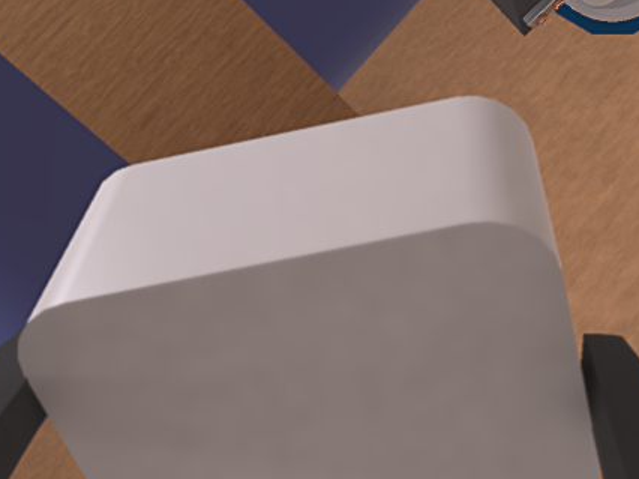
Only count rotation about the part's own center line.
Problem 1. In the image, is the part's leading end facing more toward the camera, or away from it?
Away
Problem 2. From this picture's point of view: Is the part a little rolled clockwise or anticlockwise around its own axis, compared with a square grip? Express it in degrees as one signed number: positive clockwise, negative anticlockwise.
-14
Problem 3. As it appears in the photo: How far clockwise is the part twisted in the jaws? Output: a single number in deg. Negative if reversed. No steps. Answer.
-14
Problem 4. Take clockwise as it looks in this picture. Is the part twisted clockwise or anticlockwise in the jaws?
Anticlockwise
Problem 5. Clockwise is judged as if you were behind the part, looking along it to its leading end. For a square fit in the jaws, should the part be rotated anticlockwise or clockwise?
Clockwise
